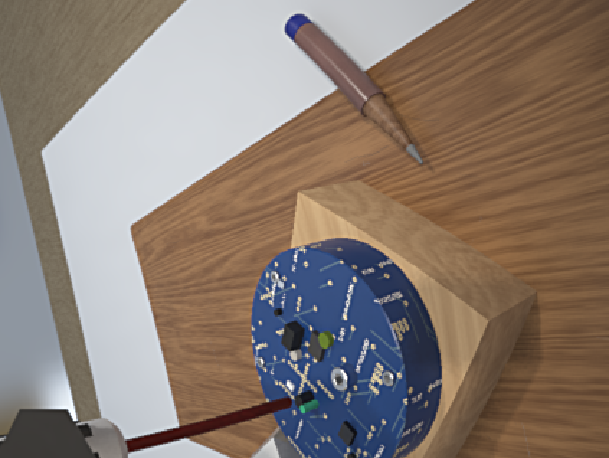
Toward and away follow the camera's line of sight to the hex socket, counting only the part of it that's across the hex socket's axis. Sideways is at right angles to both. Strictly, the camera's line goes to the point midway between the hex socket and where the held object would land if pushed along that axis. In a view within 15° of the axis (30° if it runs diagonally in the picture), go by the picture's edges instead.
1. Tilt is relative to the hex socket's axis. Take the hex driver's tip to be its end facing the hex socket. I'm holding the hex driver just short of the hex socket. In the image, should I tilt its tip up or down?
Up
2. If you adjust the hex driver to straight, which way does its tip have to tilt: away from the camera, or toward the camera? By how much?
Toward the camera, 6 degrees
